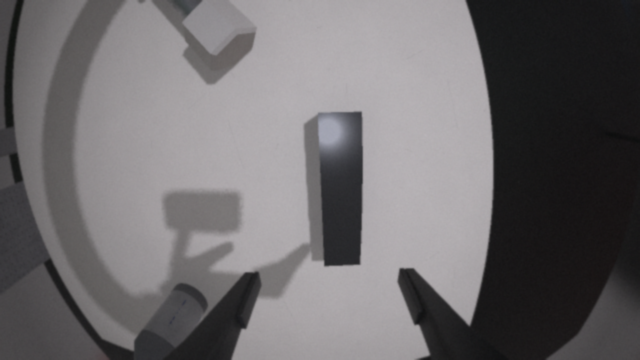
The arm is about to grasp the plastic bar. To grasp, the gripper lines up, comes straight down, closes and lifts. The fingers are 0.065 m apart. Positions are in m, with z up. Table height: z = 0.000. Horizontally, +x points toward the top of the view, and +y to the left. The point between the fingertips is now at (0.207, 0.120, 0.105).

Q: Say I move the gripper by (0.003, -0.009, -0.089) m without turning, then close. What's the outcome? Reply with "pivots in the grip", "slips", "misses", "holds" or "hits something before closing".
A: holds

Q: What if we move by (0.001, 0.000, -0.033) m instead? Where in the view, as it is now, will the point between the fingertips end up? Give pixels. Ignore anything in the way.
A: (328, 242)

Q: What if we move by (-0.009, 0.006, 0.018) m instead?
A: (315, 319)
